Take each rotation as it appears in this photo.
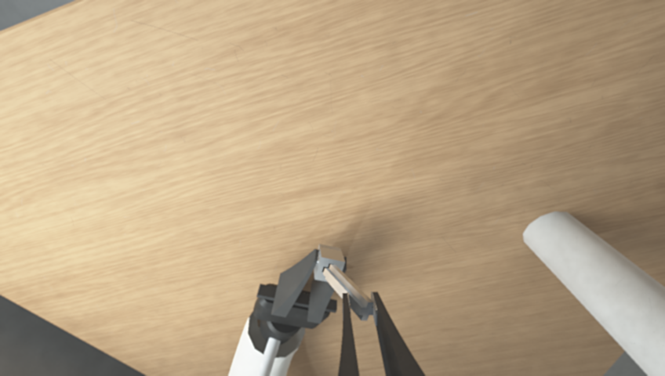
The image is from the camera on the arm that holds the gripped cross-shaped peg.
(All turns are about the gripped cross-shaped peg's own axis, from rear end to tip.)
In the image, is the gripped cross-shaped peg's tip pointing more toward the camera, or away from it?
away

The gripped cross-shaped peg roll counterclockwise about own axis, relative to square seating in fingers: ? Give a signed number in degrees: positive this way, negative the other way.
-25

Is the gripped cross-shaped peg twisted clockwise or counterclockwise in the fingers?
clockwise
